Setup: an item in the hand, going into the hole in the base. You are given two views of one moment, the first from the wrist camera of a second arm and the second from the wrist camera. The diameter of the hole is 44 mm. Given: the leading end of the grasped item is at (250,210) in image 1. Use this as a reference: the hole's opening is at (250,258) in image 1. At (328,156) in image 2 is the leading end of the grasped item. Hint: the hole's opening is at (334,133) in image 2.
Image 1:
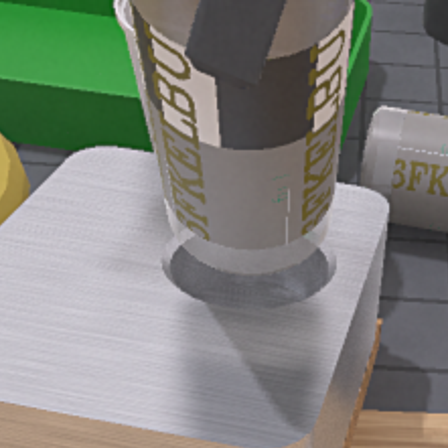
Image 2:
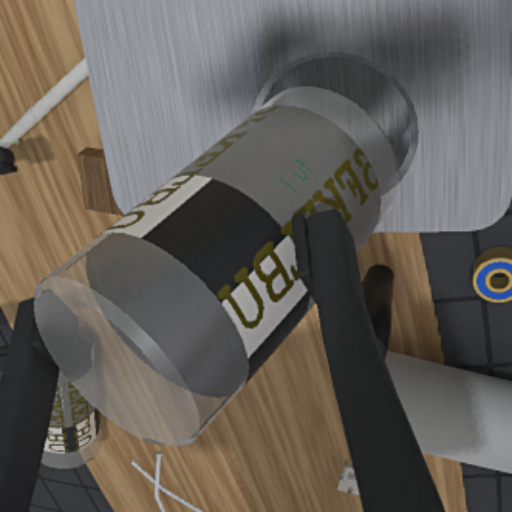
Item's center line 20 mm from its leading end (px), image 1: (248,156)
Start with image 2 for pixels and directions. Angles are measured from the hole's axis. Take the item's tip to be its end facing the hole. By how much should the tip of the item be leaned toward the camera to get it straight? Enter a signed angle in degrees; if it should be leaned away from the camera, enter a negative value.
-13°
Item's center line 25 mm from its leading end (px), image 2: (277,207)
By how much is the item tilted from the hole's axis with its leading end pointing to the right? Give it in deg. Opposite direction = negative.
20
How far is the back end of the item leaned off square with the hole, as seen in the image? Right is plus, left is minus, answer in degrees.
-20°
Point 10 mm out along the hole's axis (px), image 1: (249,225)
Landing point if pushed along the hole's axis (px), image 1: (251,258)
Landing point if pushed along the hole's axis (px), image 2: (334,134)
